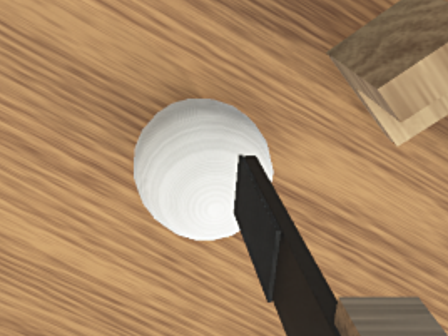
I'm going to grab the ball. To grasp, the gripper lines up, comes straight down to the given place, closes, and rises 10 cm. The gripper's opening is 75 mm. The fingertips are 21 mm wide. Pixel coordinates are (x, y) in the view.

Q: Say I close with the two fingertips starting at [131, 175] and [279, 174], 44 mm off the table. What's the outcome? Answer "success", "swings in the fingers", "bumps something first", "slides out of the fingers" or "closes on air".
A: success
